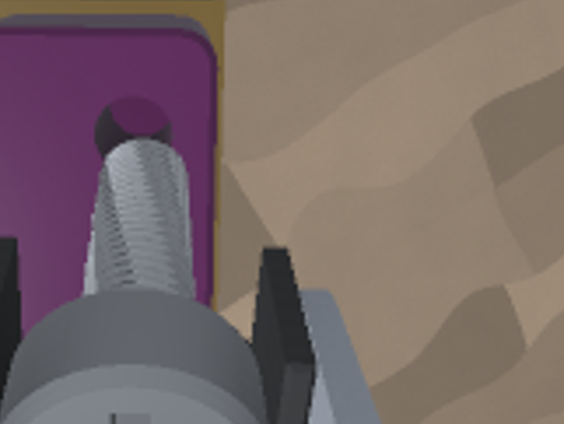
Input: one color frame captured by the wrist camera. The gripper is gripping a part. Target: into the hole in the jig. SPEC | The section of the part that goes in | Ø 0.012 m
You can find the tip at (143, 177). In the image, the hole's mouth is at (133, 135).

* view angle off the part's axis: 25°
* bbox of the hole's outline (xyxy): [94, 96, 172, 173]

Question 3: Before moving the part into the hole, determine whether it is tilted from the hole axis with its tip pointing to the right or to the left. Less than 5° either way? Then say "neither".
neither

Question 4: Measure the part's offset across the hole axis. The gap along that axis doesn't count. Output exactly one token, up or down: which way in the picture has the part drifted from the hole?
down
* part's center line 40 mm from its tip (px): (136, 357)
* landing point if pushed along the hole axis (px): (148, 147)
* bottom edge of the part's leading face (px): (144, 214)
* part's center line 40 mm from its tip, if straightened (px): (126, 280)

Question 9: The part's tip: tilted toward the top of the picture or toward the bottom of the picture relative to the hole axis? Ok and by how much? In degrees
up, 12°
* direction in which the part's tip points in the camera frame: [-0.03, -0.52, 0.85]
